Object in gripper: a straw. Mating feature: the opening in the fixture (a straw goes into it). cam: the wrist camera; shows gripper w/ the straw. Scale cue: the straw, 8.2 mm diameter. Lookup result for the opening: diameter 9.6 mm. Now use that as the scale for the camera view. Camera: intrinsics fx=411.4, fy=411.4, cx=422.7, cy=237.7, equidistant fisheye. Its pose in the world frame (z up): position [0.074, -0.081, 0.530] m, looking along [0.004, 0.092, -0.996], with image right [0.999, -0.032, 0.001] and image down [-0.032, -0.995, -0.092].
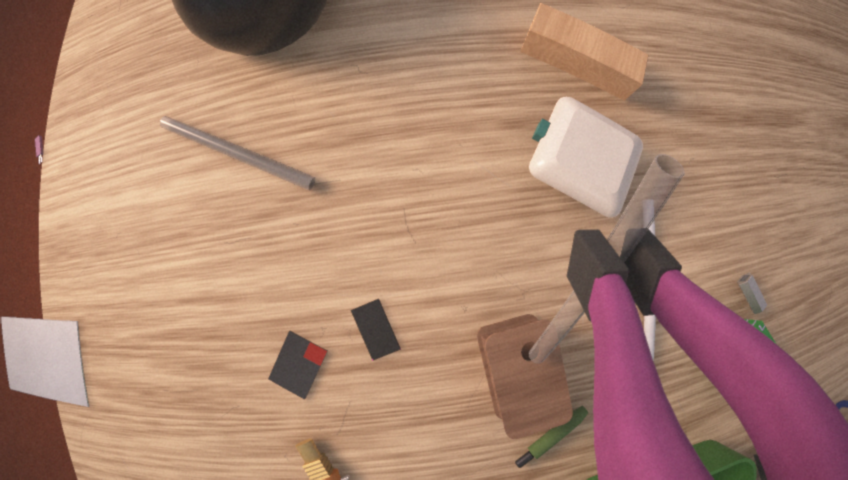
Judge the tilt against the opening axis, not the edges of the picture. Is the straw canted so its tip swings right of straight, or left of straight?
Left
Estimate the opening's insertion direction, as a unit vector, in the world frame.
[0.00, 0.00, -1.00]
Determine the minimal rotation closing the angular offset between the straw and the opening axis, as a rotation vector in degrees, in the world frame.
[32, -4, 0]
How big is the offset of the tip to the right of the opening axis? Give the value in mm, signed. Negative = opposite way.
+1
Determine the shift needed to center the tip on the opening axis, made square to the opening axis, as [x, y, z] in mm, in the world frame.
[-1.4, 0.6, 0.0]
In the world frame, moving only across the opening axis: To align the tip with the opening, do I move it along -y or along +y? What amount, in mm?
1 mm +y
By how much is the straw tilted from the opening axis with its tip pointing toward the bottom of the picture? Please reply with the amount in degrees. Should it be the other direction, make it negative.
+32
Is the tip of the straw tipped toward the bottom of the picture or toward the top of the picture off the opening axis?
Down
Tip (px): (537,355)
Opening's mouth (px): (531,351)
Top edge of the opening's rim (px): (531,341)
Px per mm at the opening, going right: 2.0
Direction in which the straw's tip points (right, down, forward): [-0.05, 0.60, 0.80]
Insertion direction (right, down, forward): [0.00, 0.09, 1.00]
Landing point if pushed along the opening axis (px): (533,352)
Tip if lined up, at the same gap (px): (534,354)
